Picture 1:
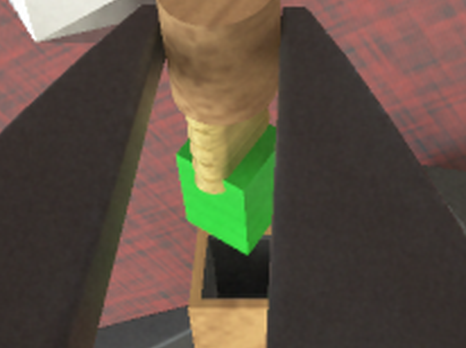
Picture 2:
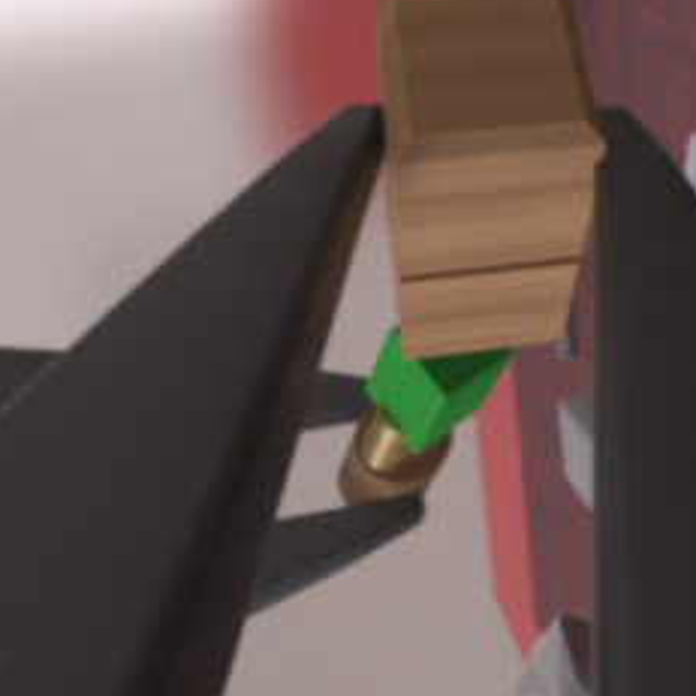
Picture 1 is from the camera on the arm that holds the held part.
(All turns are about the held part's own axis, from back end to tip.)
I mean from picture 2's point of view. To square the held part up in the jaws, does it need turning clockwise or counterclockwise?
clockwise

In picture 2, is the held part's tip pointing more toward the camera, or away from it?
toward
